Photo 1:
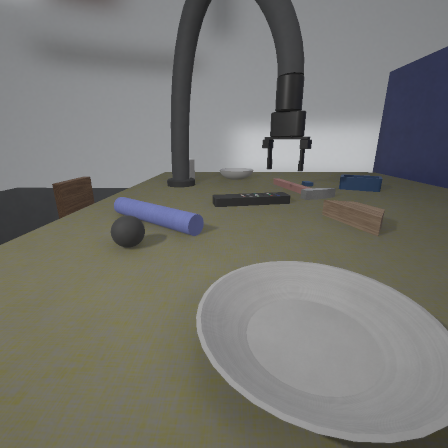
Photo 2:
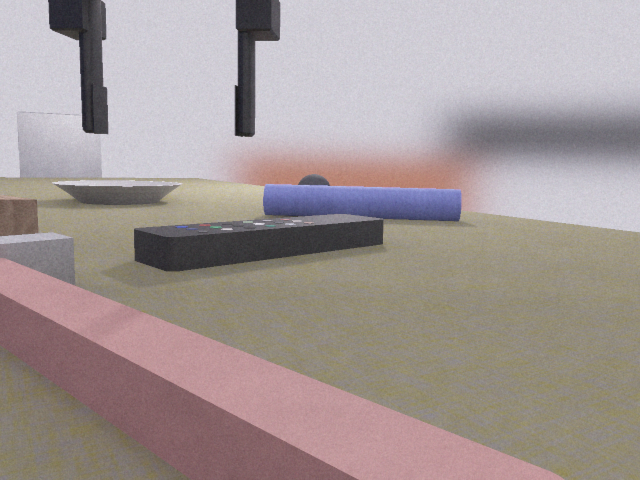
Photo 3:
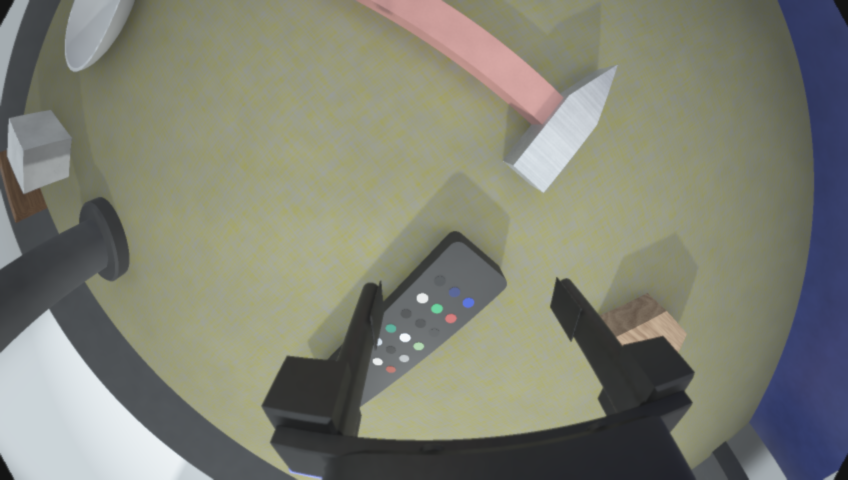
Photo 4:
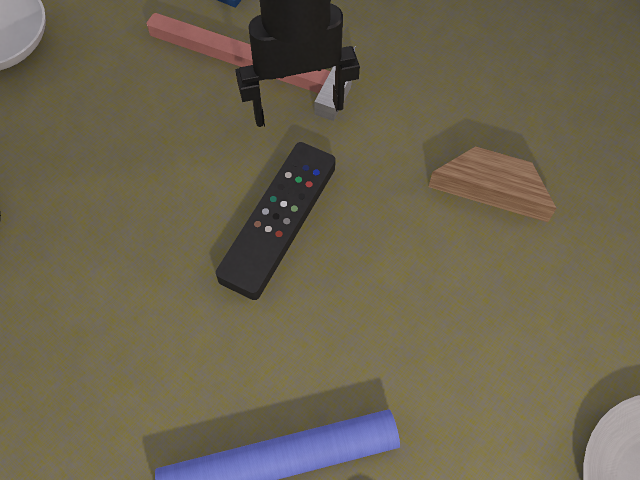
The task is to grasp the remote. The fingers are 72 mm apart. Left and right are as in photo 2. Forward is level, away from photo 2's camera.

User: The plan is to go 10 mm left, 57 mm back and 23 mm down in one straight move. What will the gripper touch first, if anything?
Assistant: Nothing
